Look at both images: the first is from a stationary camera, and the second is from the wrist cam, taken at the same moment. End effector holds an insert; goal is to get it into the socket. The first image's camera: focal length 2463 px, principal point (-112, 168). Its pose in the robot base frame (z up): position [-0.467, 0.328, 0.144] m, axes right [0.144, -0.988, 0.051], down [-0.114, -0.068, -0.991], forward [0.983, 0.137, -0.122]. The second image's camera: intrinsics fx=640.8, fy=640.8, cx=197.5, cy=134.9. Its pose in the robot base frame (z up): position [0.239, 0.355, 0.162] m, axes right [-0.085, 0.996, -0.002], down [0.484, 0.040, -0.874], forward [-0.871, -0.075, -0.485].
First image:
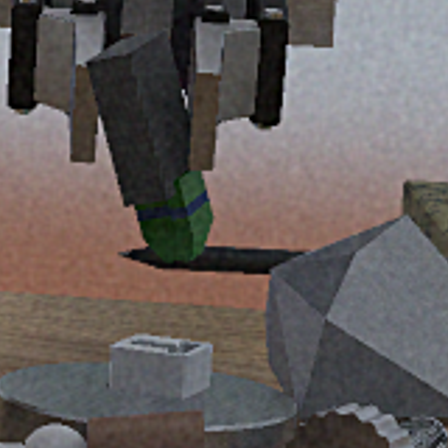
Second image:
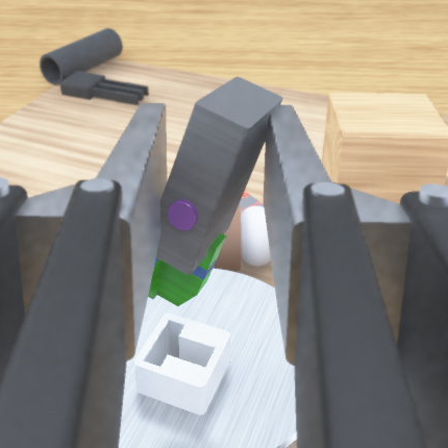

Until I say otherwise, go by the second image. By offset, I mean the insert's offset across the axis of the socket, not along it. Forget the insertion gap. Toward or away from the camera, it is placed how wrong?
Too much toward the camera
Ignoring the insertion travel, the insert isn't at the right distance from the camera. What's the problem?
It's too close to the camera.
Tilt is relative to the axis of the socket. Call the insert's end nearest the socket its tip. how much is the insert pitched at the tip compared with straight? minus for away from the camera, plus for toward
+3°
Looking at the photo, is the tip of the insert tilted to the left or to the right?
To the left.
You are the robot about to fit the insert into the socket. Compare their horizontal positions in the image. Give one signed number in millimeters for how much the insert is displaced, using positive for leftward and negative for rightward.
+3.9 mm
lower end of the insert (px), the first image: (182, 258)
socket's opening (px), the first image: (162, 344)
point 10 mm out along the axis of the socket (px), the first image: (164, 304)
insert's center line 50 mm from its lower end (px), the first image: (130, 59)
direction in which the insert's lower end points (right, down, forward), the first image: [0.27, 0.95, 0.16]
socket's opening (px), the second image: (183, 347)
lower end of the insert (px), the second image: (166, 294)
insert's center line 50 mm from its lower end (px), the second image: (236, 114)
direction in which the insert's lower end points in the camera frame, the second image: [-0.31, 0.86, 0.41]
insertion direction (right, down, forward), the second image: [0.00, 0.87, 0.49]
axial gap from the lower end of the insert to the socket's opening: 21.0 mm
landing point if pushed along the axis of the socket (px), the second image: (168, 356)
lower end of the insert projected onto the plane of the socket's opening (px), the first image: (176, 343)
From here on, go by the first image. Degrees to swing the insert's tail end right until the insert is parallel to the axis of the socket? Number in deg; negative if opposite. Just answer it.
+18
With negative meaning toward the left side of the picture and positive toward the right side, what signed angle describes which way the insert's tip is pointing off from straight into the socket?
+18°
